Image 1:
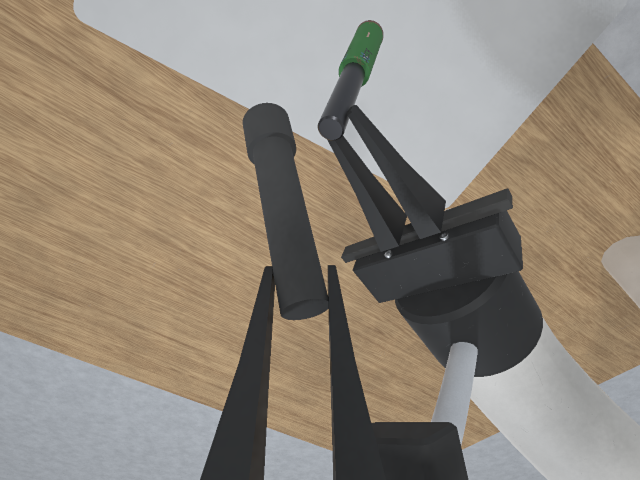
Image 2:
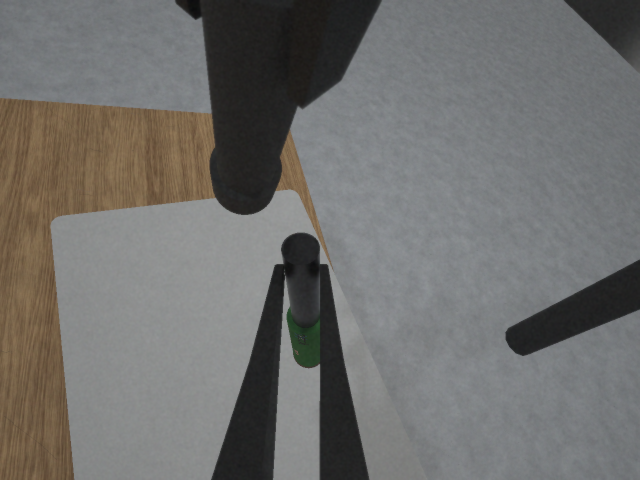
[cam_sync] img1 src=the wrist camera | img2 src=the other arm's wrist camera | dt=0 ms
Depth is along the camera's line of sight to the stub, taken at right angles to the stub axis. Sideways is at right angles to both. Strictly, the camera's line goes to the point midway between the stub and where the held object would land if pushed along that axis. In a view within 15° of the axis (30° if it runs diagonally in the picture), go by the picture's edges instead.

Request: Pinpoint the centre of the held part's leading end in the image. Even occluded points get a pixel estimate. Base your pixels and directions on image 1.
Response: (266, 122)

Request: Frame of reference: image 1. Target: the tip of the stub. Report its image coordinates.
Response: (330, 129)

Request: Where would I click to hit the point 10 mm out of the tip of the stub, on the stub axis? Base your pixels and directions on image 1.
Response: (325, 141)

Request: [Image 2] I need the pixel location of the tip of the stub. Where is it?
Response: (300, 246)

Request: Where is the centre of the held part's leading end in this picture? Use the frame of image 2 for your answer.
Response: (244, 185)

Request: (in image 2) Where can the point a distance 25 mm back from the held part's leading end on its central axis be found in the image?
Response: (247, 159)

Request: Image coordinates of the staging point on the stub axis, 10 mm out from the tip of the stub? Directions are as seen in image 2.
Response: (299, 229)

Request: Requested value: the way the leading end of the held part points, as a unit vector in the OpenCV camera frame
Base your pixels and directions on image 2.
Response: [-0.23, 0.14, 0.96]

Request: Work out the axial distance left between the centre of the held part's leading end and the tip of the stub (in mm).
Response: 6

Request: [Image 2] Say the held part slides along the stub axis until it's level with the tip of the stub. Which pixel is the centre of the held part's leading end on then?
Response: (247, 197)

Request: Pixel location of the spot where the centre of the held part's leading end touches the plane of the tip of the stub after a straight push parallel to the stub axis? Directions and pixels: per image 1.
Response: (270, 114)

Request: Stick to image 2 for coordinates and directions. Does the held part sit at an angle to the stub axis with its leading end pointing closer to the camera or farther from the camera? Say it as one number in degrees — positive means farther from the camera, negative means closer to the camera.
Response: 27

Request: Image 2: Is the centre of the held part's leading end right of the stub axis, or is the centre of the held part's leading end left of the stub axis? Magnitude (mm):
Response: 15 mm left

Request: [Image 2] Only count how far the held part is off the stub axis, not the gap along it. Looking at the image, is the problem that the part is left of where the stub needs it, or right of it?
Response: It's left of it.

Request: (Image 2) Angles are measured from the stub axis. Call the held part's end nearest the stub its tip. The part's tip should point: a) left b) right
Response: b

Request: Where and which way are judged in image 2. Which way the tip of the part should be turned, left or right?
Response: It should be turned to the right.

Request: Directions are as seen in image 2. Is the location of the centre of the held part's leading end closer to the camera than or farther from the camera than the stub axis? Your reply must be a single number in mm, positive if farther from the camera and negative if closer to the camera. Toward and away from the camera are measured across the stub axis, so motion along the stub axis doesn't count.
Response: 25
